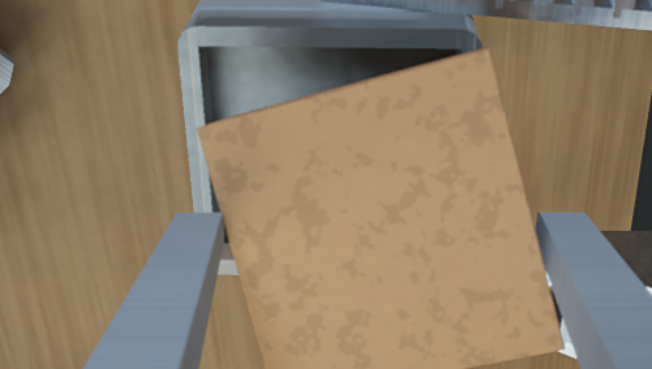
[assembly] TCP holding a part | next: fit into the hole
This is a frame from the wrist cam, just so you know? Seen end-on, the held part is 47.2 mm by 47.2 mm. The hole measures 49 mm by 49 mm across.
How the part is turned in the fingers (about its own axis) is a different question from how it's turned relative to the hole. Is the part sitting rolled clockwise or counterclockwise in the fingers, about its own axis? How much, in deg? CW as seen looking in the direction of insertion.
counterclockwise, 15°
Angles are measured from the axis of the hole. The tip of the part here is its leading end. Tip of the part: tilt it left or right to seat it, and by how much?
Left by 8°
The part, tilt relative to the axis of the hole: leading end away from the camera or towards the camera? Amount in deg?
away, 20°
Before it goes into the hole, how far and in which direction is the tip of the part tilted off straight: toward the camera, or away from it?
20° away from the camera
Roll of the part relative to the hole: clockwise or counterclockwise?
counterclockwise
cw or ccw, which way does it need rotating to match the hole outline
cw
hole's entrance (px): (329, 162)
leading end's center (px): (390, 208)
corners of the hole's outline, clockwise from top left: (197, 45), (461, 48), (445, 264), (216, 260)
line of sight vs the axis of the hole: 29°
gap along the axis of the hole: 17.7 mm
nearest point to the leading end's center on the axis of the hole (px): (326, 210)
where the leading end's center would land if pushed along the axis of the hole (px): (388, 160)
